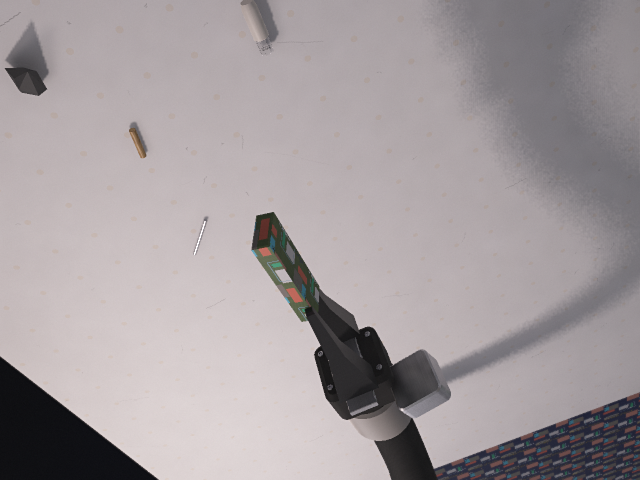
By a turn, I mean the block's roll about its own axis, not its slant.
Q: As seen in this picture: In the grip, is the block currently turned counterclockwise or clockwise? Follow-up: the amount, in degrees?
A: clockwise, 16.7°
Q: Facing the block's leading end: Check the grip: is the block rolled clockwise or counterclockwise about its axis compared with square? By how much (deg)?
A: clockwise, 16.7°
